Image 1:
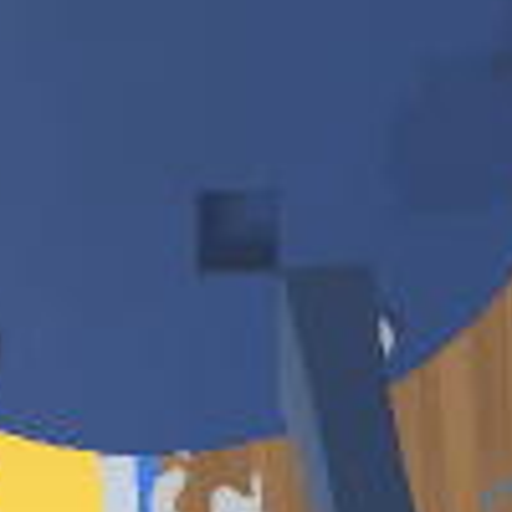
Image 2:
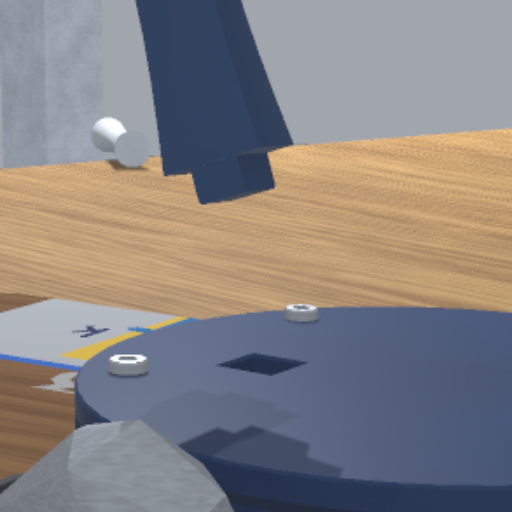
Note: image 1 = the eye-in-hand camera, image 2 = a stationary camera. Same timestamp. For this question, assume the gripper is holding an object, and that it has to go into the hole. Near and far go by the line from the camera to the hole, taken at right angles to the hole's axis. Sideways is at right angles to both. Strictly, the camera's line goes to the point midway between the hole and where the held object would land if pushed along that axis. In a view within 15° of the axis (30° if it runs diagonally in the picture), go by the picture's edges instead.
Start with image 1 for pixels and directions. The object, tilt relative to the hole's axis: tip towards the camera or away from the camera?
Towards

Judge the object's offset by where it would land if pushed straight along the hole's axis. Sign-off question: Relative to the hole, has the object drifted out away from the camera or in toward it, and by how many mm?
Out away from the camera, 4 mm

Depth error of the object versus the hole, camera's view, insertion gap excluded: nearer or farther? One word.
farther

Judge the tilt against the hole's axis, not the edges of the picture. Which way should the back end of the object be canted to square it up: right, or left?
It should be canted right.
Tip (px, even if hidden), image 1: (319, 303)
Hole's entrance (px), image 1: (241, 231)
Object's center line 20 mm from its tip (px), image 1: (343, 419)
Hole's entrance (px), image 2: (262, 364)
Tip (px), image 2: (238, 196)
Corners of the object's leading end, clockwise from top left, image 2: (201, 204), (245, 191), (274, 188), (231, 201)
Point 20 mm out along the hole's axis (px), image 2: (264, 238)
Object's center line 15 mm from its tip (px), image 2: (213, 98)
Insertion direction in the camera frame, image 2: [-0.05, 0.96, 0.27]
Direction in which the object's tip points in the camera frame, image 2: [0.24, 0.97, 0.09]
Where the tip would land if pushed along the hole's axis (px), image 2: (236, 369)
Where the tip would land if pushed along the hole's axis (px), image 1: (283, 240)

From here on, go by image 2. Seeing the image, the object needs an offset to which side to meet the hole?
The right

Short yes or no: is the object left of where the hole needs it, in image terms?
Yes
